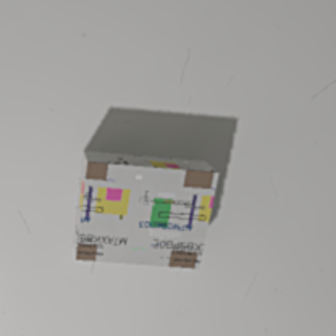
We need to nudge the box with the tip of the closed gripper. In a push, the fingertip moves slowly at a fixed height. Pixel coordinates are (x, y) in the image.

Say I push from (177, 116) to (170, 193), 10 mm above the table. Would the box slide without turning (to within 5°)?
No.
